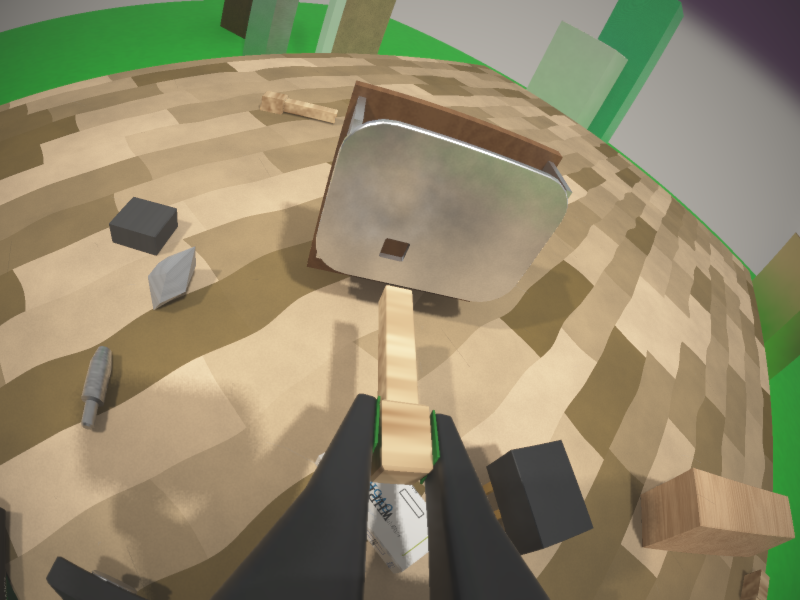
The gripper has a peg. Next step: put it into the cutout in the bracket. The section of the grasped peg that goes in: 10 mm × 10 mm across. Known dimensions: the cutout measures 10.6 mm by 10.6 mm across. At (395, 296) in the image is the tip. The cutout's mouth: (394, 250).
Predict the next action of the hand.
It's lined up and straight, so slide it straight in.
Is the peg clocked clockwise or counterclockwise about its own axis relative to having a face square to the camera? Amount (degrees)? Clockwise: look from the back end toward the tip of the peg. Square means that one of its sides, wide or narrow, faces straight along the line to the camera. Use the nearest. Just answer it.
19° clockwise
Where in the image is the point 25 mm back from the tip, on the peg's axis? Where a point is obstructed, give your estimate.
(396, 352)
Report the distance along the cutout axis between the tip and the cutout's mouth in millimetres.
25.5 mm
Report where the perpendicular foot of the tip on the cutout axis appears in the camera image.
(395, 295)
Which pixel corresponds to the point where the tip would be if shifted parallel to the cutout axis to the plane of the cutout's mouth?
(394, 250)
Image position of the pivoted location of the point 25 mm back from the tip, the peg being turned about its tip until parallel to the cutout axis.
(396, 352)
